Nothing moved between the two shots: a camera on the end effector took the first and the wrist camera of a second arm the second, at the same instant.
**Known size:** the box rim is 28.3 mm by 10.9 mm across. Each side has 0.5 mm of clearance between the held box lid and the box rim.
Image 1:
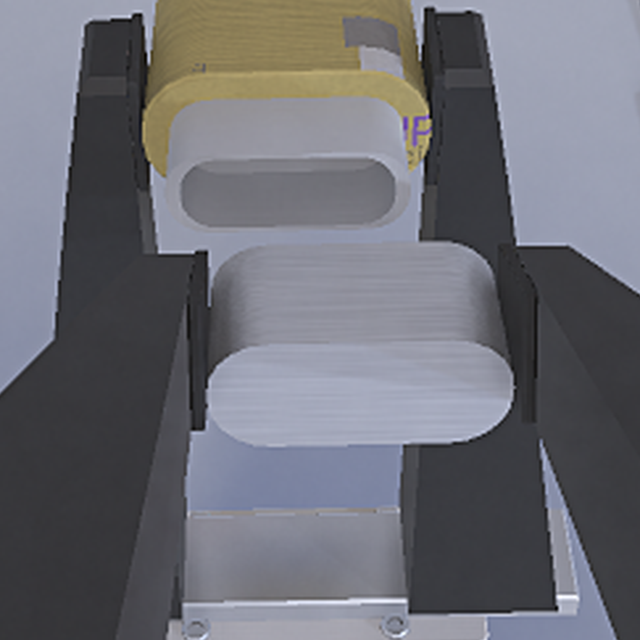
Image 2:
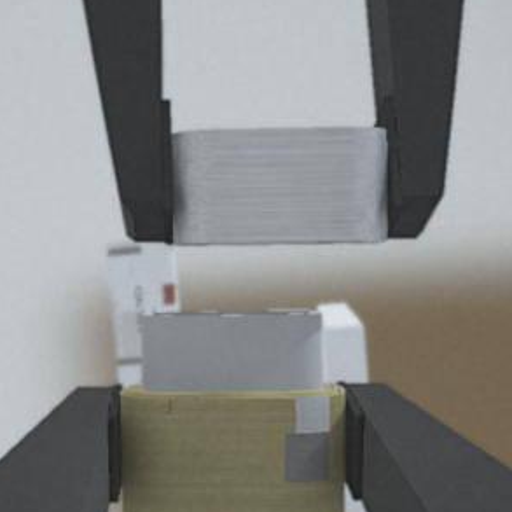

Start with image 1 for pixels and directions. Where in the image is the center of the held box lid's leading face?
(352, 292)

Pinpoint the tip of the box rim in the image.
(288, 193)

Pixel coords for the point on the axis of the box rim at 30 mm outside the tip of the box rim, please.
(292, 371)

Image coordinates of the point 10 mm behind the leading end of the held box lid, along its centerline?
(357, 352)

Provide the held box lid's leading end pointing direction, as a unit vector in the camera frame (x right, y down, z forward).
[-0.01, -0.58, 0.82]

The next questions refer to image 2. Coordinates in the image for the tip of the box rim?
(231, 313)

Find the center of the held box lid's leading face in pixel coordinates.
(279, 244)

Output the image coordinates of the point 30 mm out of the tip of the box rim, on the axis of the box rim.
(229, 119)

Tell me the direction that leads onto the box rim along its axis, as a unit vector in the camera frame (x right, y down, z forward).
[0.01, 1.00, 0.06]

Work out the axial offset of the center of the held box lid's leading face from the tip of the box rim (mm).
10.5

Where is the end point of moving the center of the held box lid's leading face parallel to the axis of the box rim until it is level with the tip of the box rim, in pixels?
(279, 314)

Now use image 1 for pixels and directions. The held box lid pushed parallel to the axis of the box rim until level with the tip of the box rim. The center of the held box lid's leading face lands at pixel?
(348, 234)

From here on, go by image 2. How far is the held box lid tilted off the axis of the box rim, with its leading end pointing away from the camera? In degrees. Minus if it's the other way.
0.0

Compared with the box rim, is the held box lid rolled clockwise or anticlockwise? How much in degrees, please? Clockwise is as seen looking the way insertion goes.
0.0 degrees

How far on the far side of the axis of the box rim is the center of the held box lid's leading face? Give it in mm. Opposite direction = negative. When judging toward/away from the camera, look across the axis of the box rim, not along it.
-5.7

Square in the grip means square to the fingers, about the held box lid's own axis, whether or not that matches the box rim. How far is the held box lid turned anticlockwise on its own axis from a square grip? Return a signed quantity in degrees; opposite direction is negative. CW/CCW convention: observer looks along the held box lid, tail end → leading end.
0.0

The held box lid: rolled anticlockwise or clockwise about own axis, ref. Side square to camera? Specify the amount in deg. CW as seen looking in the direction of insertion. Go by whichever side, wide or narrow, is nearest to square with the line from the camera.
5.4 degrees anticlockwise

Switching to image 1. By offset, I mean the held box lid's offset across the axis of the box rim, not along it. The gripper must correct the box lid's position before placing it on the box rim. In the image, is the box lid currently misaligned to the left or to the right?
To the right

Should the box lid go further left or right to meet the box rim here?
left
